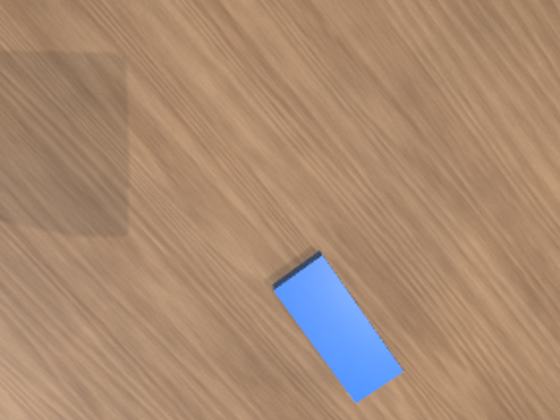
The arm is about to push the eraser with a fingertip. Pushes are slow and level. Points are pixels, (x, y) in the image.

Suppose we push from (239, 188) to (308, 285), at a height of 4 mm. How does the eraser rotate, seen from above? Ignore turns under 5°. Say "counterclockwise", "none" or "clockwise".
none

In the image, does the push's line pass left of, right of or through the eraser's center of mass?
Through it
